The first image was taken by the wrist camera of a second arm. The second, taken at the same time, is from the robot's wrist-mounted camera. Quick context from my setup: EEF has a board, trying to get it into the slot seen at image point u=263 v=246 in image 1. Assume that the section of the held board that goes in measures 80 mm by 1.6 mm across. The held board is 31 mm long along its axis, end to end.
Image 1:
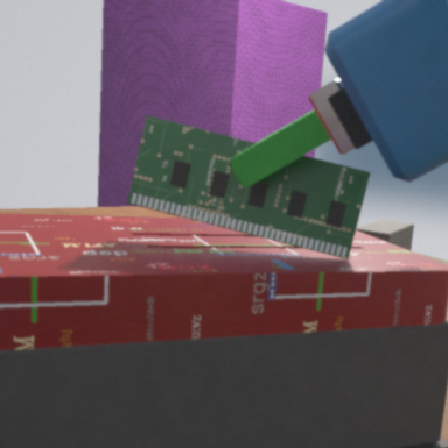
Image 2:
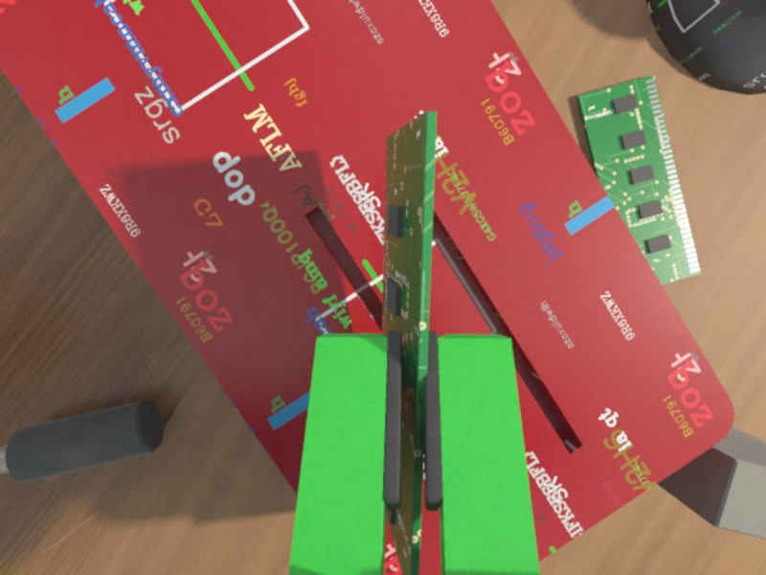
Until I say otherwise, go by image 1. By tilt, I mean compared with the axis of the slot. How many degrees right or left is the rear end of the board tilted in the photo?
9° right.

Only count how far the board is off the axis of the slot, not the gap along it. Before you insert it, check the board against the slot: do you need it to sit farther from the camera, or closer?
Farther

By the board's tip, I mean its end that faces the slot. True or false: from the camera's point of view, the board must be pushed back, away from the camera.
True

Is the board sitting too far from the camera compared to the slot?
No

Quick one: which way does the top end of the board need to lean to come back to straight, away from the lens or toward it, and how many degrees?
Toward the lens, 6°

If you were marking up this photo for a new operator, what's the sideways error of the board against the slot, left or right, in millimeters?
Left, 9 mm
